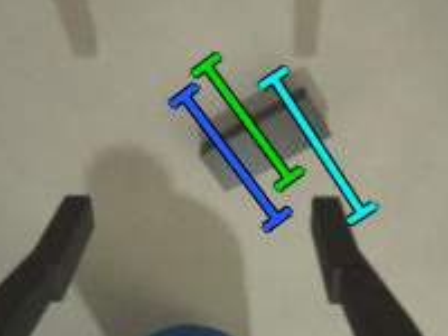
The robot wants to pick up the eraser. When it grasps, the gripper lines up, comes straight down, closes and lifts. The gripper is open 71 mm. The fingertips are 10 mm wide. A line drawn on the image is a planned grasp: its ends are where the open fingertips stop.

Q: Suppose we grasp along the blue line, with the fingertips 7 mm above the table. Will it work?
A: Yes.
